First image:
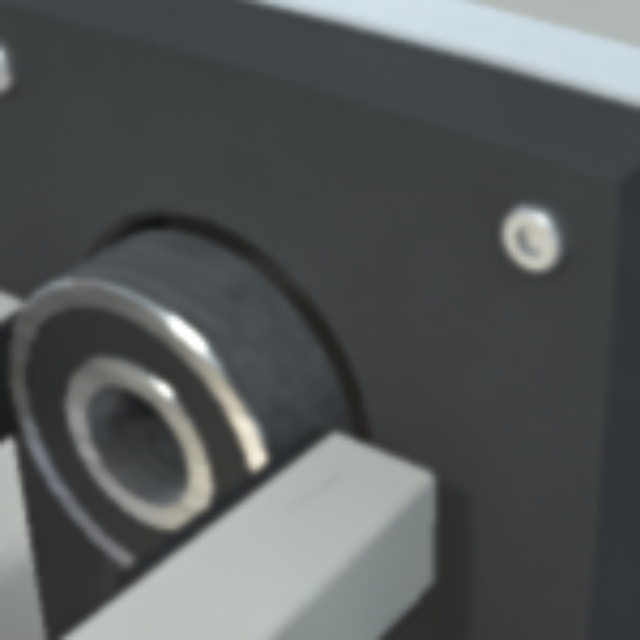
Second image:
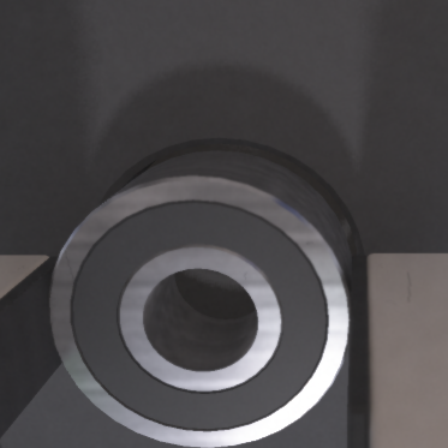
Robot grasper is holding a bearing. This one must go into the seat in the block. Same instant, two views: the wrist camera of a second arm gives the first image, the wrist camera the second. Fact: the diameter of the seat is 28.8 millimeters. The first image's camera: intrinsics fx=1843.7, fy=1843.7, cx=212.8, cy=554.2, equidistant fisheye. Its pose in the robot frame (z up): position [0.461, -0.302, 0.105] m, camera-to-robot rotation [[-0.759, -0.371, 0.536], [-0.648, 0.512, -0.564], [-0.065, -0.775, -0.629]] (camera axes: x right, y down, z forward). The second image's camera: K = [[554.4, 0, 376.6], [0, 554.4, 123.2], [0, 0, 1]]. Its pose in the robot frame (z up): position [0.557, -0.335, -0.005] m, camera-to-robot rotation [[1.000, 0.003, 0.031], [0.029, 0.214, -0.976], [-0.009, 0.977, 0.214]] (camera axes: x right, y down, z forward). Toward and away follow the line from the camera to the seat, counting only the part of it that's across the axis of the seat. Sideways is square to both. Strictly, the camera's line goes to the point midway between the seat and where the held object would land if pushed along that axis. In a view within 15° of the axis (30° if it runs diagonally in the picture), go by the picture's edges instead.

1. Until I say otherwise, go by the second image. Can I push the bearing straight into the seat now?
Yes. It's lined up and straight, so guide it straight in.
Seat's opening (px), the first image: (216, 387)
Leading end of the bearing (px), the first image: (213, 391)
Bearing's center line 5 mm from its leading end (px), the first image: (171, 422)
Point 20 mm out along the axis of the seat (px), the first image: (38, 514)
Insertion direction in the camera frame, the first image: [0.65, -0.51, 0.56]
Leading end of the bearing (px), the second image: (224, 275)
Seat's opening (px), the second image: (226, 273)
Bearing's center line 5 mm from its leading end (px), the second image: (211, 299)
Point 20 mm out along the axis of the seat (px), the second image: (162, 403)
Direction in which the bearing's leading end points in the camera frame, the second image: [-0.03, -0.21, 0.98]
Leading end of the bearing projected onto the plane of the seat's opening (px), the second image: (225, 272)
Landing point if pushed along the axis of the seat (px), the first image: (217, 388)
